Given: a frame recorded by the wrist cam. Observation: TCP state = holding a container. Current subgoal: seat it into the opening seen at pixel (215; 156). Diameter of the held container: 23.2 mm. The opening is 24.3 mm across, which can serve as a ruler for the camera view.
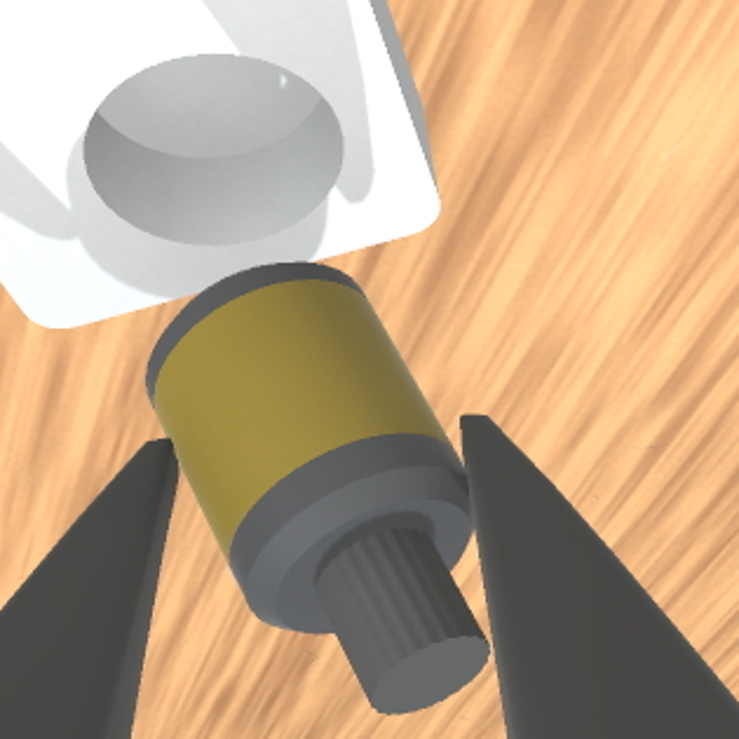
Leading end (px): (251, 337)
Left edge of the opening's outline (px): (85, 165)
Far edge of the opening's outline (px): (225, 245)
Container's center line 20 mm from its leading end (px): (334, 493)
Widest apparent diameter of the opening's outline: 260 px
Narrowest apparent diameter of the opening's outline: 191 px
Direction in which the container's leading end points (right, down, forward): [-0.43, -0.80, 0.42]
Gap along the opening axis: 12 mm
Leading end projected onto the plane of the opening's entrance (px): (241, 241)
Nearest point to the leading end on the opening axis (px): (225, 255)
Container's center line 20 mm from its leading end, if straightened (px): (270, 509)
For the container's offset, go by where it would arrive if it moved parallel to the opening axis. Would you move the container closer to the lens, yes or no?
Yes
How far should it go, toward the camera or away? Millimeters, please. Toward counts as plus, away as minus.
+12 mm
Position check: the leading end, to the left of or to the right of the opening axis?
Right
